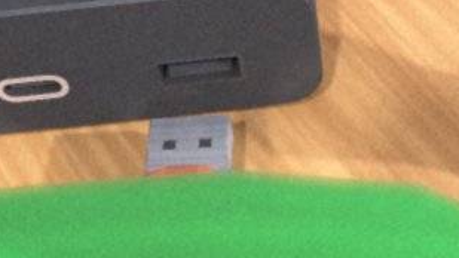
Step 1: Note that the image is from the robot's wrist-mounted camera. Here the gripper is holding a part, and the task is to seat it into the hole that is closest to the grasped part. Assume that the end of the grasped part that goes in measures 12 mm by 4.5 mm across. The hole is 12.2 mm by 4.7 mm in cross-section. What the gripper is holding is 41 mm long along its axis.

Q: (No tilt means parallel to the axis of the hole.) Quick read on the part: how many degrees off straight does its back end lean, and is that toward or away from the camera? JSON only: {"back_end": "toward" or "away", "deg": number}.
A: {"back_end": "toward", "deg": 2.9}
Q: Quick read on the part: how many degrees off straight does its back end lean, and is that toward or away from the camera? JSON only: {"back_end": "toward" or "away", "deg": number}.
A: {"back_end": "toward", "deg": 2.9}
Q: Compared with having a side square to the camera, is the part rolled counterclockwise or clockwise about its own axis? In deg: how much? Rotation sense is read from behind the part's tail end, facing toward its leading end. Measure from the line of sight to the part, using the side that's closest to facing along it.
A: counterclockwise, 11.3°
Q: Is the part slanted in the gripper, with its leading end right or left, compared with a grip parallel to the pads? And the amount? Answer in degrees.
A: right, 2.0°
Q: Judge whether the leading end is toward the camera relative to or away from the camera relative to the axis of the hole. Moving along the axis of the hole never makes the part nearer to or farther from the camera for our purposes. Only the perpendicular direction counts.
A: away
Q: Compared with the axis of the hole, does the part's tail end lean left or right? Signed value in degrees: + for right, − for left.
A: -3.3
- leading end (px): (191, 125)
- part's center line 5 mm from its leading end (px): (190, 150)
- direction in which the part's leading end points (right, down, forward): [-0.04, -0.79, 0.61]
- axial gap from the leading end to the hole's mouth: 6.6 mm
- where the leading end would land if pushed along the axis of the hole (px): (191, 92)
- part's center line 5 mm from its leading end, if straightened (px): (191, 151)
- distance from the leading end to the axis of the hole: 5.3 mm
